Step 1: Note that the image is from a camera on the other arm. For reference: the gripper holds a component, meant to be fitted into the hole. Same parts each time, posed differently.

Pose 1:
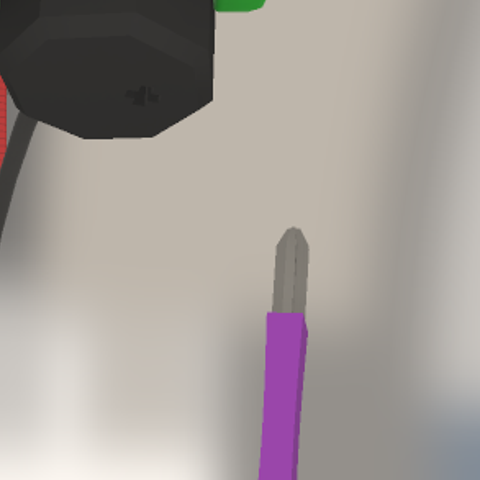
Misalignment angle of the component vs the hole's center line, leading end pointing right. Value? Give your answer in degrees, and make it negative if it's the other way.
+3
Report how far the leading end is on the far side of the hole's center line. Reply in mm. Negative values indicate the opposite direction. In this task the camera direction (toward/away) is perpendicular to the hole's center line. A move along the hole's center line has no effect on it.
+5.6
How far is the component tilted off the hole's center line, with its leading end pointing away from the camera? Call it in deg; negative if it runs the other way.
-3

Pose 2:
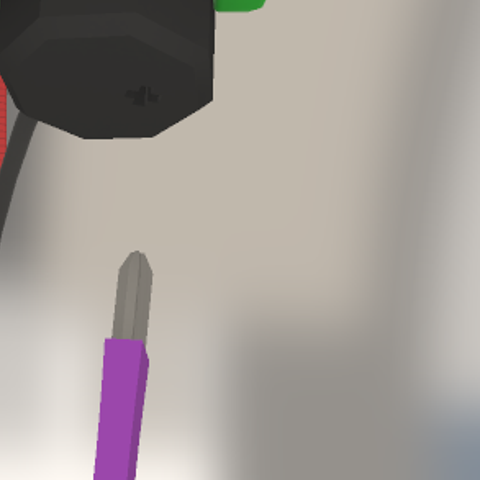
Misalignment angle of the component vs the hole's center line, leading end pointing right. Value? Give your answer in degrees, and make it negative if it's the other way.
+3
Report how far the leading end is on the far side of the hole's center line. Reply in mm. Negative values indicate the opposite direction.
-1.2
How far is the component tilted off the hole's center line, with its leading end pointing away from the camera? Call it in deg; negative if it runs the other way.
+1

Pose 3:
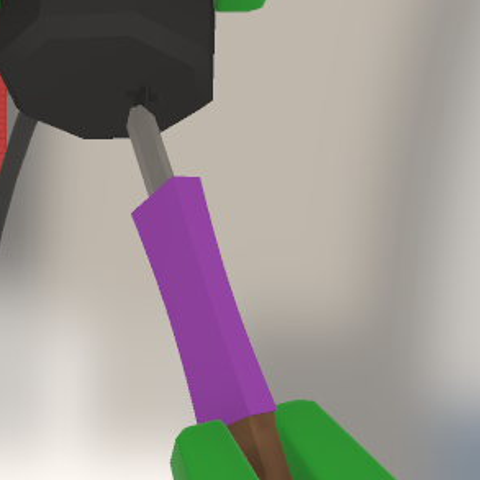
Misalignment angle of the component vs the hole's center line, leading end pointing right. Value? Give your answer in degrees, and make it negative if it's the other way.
-19
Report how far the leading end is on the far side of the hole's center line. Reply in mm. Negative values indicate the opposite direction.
-1.6
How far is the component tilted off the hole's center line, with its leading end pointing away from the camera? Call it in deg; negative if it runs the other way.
-1

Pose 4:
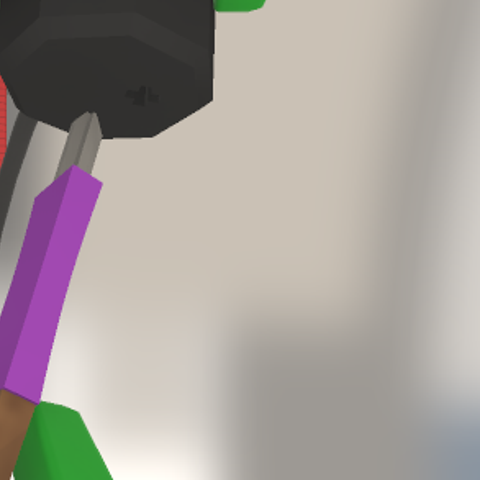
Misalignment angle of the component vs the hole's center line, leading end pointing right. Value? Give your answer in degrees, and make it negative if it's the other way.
+10
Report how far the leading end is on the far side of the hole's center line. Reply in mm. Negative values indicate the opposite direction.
+0.4
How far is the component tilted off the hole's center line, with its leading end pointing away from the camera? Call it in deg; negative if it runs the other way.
+13

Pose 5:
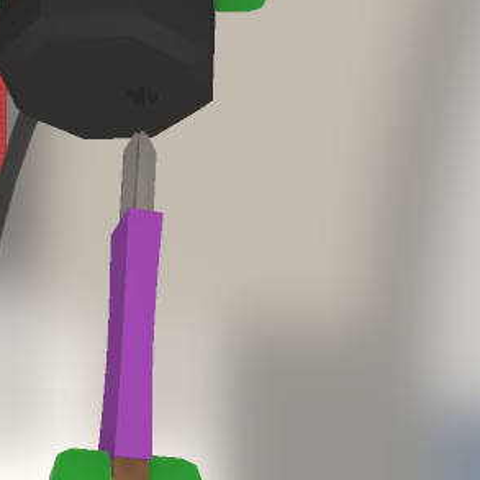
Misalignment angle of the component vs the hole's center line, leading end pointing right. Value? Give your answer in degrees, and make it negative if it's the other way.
0
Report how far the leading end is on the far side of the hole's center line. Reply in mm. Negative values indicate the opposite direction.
0.0
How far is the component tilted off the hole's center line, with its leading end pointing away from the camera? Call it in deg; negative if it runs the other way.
0

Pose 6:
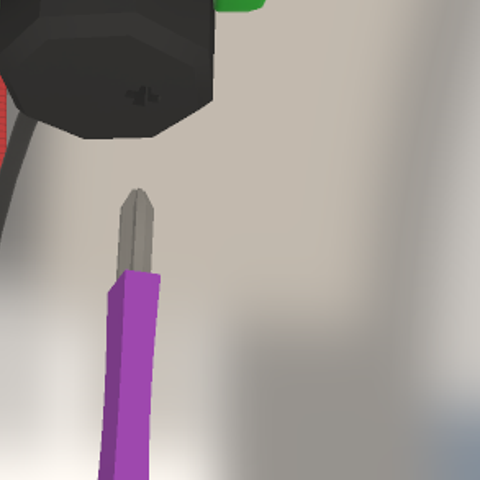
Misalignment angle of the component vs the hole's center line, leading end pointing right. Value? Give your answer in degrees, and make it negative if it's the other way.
0
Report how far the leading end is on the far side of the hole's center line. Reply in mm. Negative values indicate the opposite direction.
-0.2
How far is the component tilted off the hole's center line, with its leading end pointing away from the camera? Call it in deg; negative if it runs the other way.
0

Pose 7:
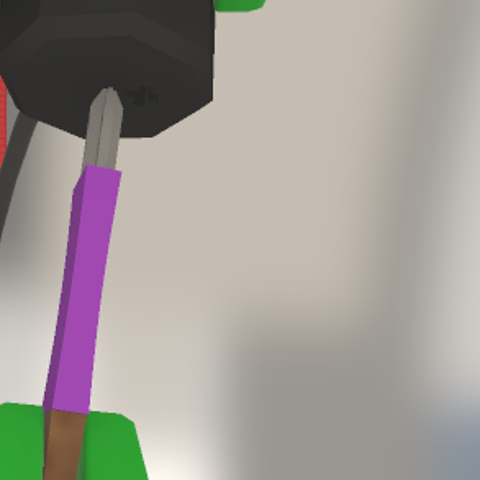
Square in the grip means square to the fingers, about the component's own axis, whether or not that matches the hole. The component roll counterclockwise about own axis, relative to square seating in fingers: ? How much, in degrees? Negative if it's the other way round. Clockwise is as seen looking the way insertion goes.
0
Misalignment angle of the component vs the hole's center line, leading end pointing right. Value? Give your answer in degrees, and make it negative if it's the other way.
+4
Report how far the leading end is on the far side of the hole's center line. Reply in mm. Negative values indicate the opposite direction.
-1.3
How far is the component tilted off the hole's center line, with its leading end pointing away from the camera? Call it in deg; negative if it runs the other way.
-4

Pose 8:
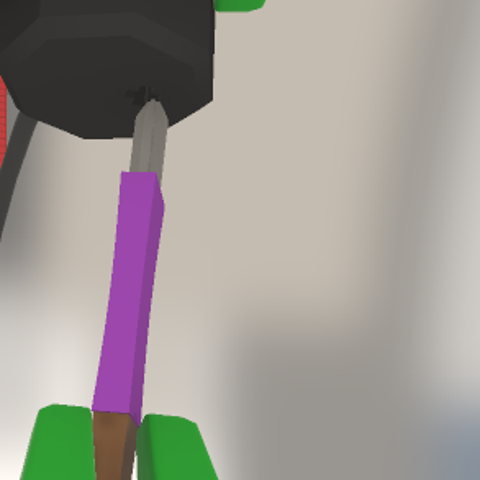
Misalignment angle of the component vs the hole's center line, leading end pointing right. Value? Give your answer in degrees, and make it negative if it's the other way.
+3
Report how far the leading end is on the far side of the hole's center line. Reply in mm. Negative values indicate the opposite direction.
+0.4
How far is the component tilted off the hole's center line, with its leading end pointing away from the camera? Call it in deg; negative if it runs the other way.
+1
